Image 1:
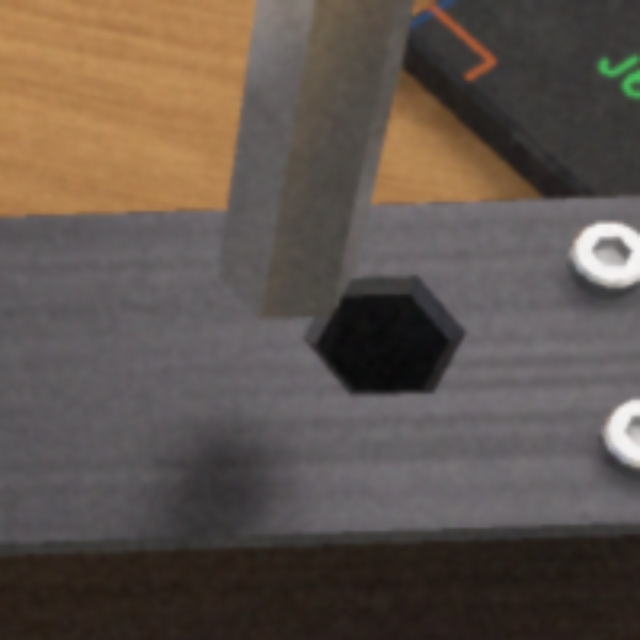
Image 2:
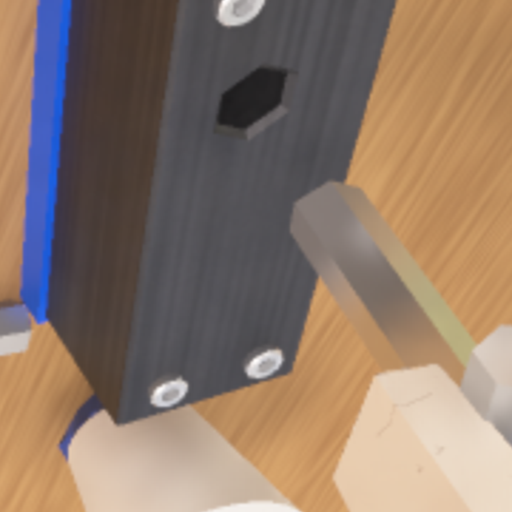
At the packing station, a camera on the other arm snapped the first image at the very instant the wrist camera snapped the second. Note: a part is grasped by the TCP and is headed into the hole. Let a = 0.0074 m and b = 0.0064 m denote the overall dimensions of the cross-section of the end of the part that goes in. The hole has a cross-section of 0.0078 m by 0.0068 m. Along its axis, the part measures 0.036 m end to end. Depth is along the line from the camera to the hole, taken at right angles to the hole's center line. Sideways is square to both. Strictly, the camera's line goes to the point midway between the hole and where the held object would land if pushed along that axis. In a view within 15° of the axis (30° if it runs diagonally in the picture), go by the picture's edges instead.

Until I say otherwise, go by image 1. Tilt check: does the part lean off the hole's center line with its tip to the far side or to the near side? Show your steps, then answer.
If it were straight, the part would be seen about 38° from end-on
It's seen about 46° from end-on
Its rear end leans 46 - 38 = 8° to the far side, so its tip points to the near side
So: Near side
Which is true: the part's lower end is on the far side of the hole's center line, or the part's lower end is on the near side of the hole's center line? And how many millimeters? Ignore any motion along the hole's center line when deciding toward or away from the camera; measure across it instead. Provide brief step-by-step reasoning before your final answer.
Image 1: tip at [285, 279], hole at [384, 335]
Image 2: tip at [322, 206], hole at [255, 102]
Let g be the gap along the axis, d the offset away from image 1's camera, and s the offset to the right in image 1
s ≈ -6.0 mm
In image 1 it looks 1.6 mm out along the axis: 0.6 g + 0.8 d + 0.03 s = 1.6
In image 2 it looks 12.0 mm out along the axis: 0.77 g - 0.51 d - 0.38 s = 12.0
Solving: g = 9.4 mm, d = -4.8 mm
So: Near side, 4.8 mm
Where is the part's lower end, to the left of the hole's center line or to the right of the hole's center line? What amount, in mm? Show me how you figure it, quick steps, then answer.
Tip at [285, 279], hole at [384, 335]
Gap along the axis ≈ 9.4 mm
Pushed straight in, it lands at [266, 382]
Its miss has a component of 104.7 px left
Scale that way ≈ 17.49 px/mm
Offset = 104.7 / 17.49 = 6.0 mm
So: Left, 6.0 mm
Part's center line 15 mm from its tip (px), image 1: [327, 45]
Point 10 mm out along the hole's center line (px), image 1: [414, 222]
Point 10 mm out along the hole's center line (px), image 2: [311, 163]
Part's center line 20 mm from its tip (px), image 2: [421, 348]
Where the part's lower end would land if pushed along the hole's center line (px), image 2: [271, 150]
